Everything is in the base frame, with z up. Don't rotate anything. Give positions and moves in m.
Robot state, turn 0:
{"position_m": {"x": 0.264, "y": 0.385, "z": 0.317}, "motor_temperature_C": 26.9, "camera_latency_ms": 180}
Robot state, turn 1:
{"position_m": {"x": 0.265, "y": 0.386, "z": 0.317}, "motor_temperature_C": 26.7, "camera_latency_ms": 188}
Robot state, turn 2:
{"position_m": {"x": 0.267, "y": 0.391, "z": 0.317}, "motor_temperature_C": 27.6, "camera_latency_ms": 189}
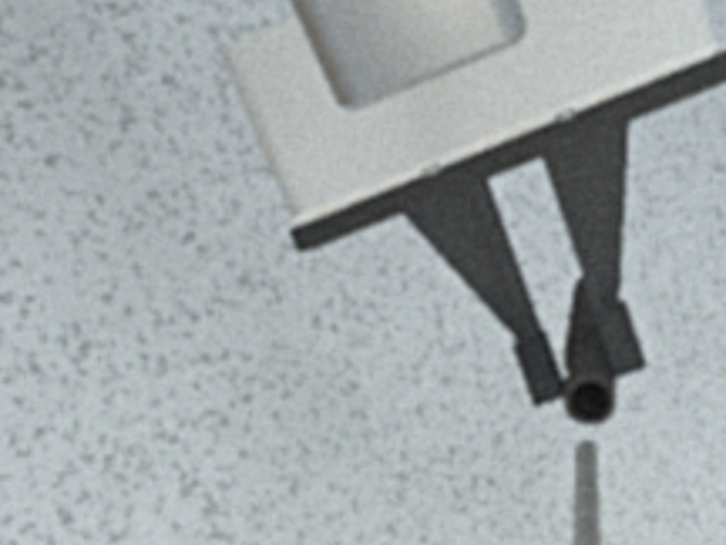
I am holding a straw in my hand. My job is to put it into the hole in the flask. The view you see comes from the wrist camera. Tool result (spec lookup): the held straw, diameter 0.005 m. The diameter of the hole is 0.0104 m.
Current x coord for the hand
0.267
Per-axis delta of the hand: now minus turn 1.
{"x": 0.002, "y": 0.005, "z": 0.000}
